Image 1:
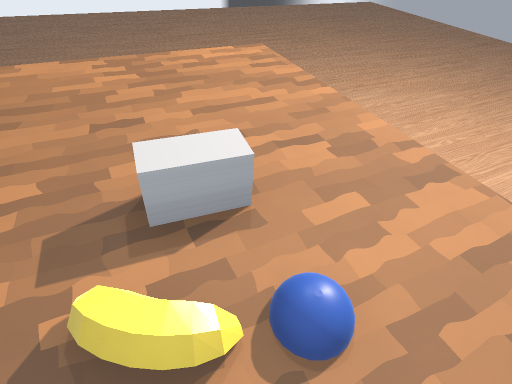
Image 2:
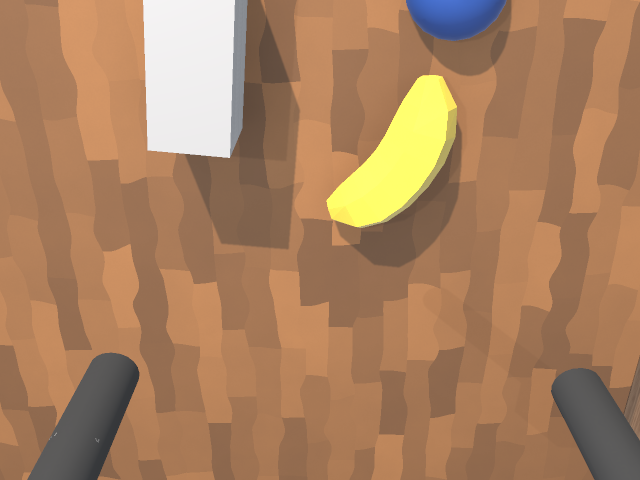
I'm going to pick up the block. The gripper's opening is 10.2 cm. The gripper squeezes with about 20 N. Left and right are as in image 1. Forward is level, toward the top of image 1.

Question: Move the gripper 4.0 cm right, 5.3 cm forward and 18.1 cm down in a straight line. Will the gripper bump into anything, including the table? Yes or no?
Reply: Yes
